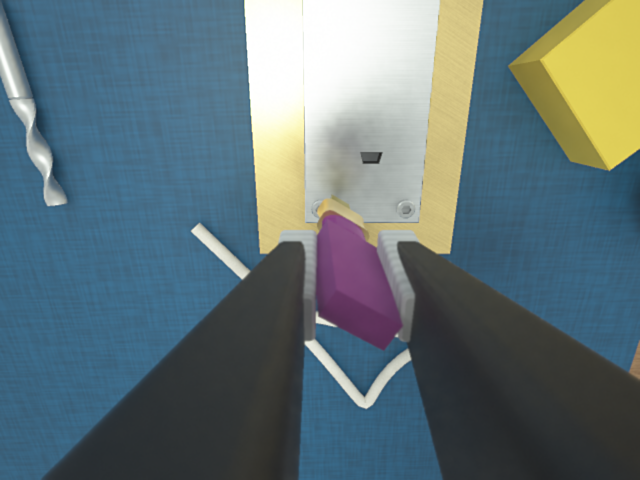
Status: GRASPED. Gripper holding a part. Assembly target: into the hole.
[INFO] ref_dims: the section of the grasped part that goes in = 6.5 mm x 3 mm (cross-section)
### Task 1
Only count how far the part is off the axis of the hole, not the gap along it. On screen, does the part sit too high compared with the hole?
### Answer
No
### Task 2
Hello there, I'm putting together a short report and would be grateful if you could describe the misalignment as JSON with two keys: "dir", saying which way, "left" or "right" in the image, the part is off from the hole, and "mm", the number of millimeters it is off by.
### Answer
{"dir": "left", "mm": 11.4}
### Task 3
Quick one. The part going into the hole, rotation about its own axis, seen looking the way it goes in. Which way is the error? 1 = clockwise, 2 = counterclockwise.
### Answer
1
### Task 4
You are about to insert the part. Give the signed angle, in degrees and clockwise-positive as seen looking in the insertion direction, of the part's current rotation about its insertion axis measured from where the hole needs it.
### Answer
+31°
